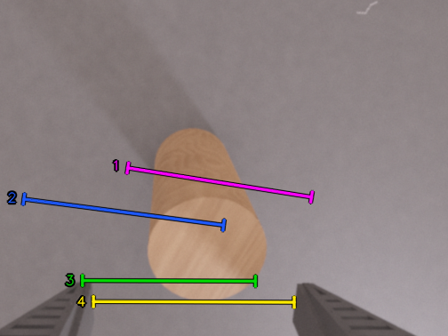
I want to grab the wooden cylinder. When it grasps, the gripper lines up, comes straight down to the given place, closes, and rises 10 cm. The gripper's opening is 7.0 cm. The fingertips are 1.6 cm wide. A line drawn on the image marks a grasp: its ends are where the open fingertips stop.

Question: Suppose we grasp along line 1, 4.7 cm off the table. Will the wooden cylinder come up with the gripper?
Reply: Yes.
